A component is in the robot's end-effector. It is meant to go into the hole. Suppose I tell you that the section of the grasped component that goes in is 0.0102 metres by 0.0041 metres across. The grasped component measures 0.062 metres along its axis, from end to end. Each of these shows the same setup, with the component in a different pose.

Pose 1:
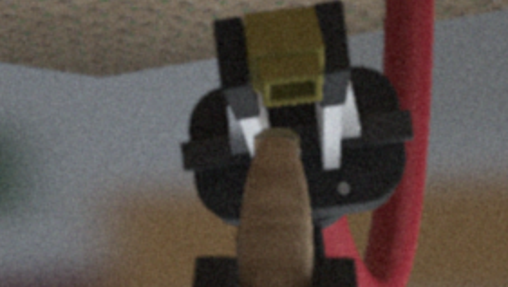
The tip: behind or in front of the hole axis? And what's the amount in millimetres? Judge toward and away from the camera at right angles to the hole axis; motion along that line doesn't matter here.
Behind, 2.2 mm
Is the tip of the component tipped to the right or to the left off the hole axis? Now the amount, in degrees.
Right, 7°
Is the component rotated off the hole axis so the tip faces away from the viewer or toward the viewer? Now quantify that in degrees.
Away, 8°
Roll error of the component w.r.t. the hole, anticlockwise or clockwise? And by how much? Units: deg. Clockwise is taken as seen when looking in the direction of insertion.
Clockwise, 2°
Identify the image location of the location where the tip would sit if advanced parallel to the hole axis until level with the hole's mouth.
(271, 103)
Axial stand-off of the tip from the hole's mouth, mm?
9.6 mm

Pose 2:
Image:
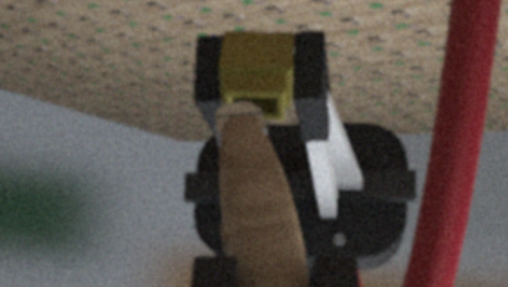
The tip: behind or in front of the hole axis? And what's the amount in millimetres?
In front, 5.1 mm
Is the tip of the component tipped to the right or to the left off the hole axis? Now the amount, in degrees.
Left, 14°
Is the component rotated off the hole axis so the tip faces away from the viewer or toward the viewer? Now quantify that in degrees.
Toward, 9°
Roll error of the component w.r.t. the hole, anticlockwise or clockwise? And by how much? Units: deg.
Clockwise, 3°
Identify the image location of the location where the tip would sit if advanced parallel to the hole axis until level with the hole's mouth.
(238, 85)
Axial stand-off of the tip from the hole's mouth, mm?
8.1 mm

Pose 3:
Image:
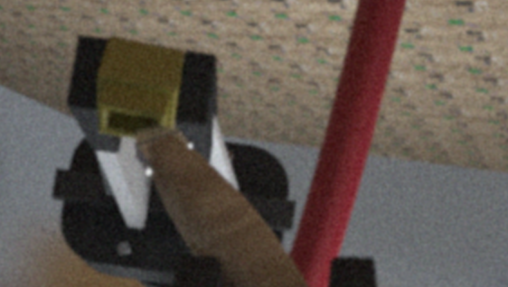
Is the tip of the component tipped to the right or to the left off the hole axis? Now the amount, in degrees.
Left, 35°
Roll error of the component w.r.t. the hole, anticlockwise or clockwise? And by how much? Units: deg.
Anticlockwise, 6°
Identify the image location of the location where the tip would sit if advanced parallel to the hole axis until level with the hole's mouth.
(149, 126)
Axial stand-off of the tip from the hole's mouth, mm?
1.8 mm

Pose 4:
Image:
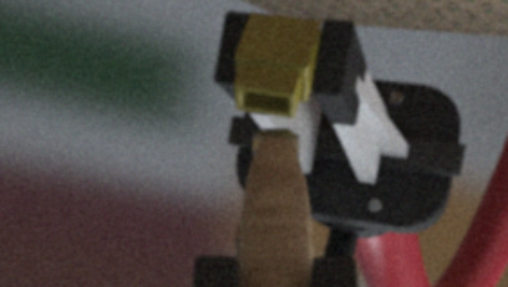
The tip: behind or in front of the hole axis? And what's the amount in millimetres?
Behind, 1.9 mm
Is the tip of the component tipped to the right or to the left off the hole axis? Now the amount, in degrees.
Left, 10°
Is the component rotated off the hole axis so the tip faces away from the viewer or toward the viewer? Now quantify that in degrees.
Away, 12°
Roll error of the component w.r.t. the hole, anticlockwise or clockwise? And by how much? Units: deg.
0°
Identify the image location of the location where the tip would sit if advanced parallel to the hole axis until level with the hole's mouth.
(281, 115)
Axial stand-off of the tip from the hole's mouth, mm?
5.6 mm

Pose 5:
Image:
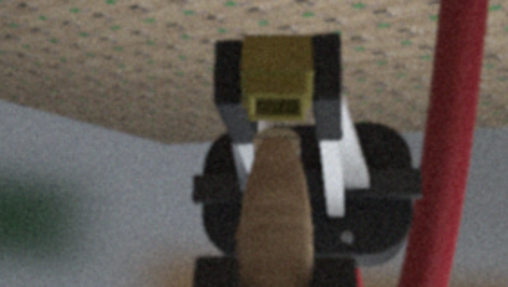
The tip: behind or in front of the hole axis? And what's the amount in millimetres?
0.0 mm
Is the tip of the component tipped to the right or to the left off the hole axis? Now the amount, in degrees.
0°
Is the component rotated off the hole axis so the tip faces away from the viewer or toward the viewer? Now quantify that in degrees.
0°
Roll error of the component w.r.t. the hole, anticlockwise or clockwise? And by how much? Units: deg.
0°
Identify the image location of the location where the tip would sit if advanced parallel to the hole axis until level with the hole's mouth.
(276, 108)
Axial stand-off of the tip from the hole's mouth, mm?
9.3 mm

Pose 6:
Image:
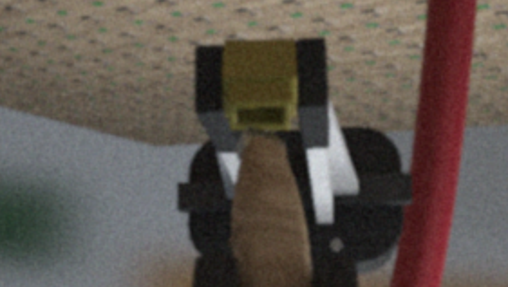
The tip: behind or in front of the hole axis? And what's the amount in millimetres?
Behind, 2.9 mm
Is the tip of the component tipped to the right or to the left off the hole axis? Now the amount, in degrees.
Left, 4°
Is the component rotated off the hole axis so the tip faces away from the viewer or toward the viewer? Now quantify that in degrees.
0°
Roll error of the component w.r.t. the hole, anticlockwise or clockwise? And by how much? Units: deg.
Clockwise, 24°
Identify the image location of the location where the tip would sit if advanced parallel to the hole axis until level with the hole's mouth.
(259, 127)
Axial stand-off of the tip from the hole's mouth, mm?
2.2 mm

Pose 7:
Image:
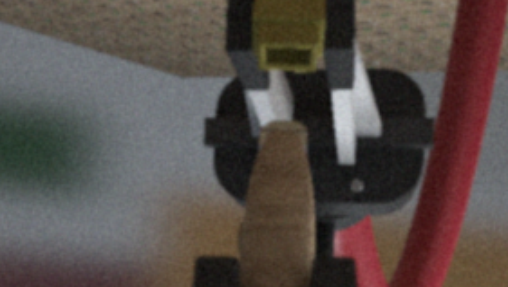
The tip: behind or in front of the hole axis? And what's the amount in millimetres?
Behind, 3.5 mm
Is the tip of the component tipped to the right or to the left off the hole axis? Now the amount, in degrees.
0°
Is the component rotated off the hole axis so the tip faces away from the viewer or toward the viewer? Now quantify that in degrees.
Away, 2°
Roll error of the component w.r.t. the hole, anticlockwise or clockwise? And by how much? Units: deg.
Anticlockwise, 1°
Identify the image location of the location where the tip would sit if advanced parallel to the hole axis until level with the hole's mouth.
(287, 69)
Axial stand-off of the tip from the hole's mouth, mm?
19.4 mm

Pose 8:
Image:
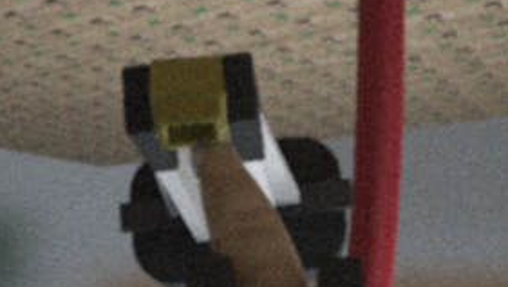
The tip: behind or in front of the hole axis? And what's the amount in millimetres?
Behind, 2.5 mm
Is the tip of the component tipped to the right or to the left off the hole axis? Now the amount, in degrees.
Left, 12°
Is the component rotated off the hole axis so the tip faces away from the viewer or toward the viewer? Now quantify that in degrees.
Away, 2°
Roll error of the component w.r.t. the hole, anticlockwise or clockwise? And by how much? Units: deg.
Clockwise, 9°
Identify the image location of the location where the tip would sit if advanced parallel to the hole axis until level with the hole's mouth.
(208, 142)
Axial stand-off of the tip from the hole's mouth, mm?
1.4 mm
